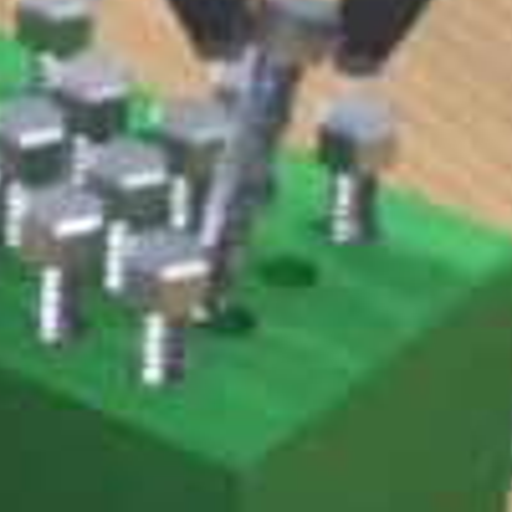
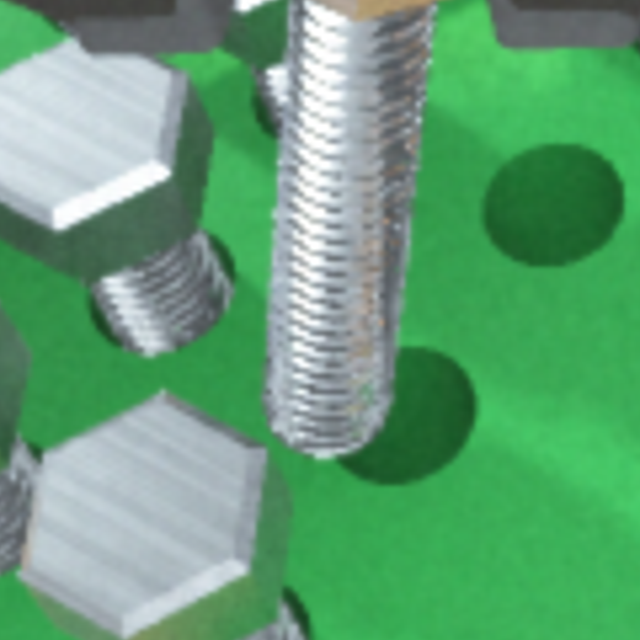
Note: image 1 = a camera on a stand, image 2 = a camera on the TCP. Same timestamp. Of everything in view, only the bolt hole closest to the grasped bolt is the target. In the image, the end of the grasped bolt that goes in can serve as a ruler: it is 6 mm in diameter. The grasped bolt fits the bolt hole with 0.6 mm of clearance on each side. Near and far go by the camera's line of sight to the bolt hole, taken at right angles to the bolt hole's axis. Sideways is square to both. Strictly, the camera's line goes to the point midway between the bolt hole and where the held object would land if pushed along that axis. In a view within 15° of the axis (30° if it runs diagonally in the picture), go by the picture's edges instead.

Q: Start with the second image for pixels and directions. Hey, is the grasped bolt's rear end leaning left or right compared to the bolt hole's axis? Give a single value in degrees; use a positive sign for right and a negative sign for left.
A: 16
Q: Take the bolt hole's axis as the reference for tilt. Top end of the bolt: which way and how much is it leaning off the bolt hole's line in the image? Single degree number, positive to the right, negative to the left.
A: 16°
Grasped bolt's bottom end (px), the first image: [198, 306]
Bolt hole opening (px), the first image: [225, 320]
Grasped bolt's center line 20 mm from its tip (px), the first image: [249, 153]
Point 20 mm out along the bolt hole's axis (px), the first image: [235, 170]
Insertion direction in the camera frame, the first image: [-0.02, 0.90, 0.43]
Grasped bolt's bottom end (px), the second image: [326, 407]
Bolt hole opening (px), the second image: [401, 414]
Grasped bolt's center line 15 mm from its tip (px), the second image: [344, 214]
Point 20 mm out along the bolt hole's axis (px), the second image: [315, 207]
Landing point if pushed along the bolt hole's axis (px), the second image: [333, 423]
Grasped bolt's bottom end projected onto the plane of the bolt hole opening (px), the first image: [197, 319]
